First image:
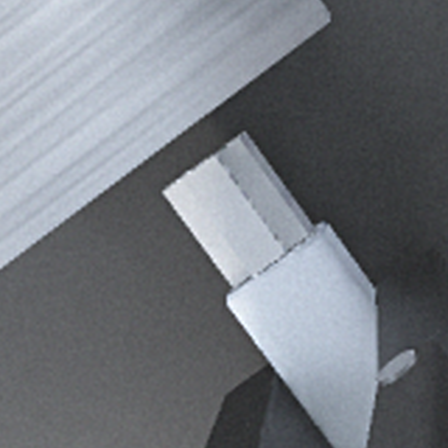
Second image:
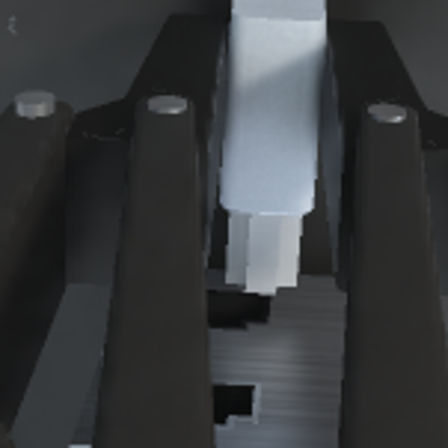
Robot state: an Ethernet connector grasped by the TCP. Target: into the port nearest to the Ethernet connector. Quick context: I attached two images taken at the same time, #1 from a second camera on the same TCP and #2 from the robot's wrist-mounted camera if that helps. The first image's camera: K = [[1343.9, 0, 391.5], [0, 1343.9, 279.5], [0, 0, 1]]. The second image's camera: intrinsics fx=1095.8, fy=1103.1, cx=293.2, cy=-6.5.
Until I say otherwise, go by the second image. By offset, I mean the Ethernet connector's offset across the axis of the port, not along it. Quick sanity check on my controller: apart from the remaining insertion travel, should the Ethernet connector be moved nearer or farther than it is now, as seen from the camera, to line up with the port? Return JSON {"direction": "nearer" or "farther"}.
{"direction": "nearer"}
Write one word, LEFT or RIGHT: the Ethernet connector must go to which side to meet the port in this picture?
LEFT
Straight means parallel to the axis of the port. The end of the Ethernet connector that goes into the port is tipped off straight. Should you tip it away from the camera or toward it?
toward
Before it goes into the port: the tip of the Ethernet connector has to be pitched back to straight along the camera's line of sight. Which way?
Toward the lens
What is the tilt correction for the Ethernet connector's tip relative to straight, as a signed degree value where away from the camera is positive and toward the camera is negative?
-3°
